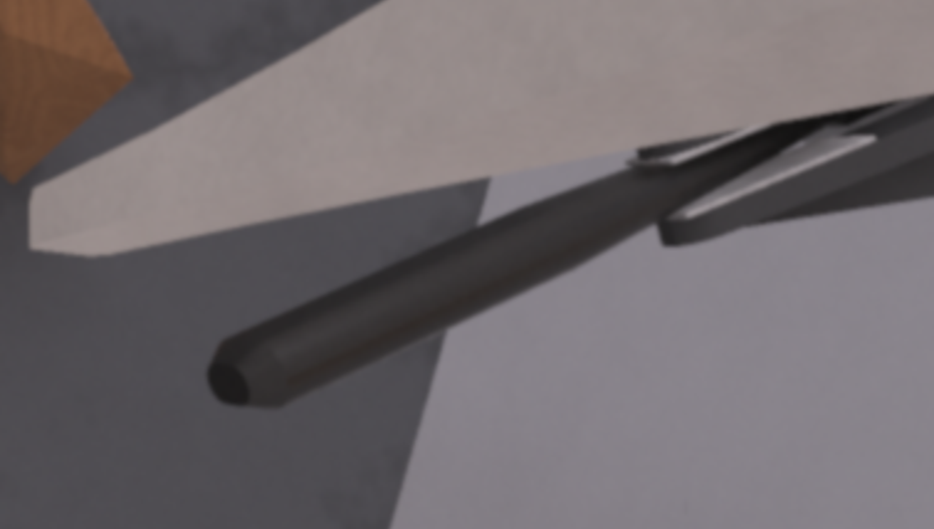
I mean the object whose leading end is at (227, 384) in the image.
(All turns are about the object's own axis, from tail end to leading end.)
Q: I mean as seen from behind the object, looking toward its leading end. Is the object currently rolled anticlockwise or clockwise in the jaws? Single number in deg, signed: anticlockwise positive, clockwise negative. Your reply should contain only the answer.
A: 7
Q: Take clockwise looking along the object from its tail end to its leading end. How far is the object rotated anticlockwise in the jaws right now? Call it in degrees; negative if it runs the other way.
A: 7
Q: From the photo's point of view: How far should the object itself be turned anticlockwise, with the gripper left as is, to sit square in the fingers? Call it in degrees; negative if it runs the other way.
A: 7
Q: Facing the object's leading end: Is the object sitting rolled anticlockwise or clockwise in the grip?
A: Clockwise
